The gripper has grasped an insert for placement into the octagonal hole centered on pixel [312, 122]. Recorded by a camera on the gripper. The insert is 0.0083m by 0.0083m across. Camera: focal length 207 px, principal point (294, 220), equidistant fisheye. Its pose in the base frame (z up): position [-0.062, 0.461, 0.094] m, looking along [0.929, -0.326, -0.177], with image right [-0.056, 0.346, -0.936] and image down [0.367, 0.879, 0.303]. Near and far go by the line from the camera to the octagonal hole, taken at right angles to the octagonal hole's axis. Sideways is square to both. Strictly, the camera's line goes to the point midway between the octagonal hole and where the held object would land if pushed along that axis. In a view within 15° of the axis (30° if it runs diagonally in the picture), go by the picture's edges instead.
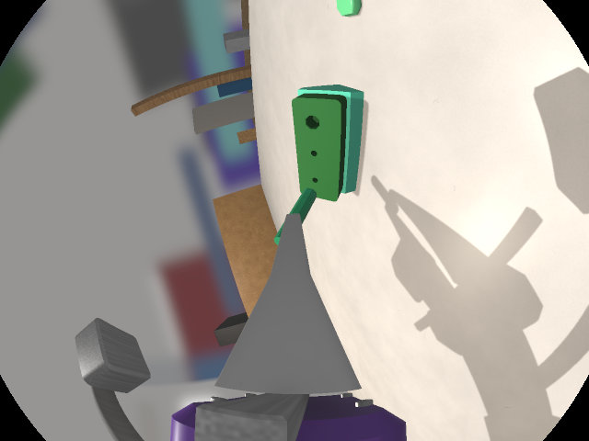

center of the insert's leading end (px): (310, 193)
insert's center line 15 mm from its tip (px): (301, 209)
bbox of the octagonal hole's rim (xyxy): [305, 115, 319, 129]
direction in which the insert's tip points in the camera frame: [0.39, -0.69, 0.61]
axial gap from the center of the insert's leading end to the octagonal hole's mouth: 36.6 mm
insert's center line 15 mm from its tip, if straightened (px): (300, 209)
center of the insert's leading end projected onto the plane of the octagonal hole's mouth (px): (328, 164)
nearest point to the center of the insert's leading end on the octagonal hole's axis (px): (288, 144)
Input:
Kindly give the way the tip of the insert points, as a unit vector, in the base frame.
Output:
[0.29, -0.67, -0.69]
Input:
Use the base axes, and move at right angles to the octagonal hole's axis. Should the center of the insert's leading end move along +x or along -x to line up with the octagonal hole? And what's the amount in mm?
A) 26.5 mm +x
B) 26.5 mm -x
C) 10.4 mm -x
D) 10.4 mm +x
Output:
B
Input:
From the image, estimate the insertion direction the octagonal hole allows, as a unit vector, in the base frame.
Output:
[0.29, -0.65, -0.70]
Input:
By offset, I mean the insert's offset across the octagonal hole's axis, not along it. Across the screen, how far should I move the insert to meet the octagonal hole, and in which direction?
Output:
27.4 mm to the left
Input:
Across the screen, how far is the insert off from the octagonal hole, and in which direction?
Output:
27.4 mm to the right
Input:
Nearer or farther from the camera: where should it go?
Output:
nearer
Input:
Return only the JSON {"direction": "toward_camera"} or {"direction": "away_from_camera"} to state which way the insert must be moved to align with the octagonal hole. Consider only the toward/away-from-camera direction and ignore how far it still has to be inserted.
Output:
{"direction": "toward_camera"}
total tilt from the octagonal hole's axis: 1°
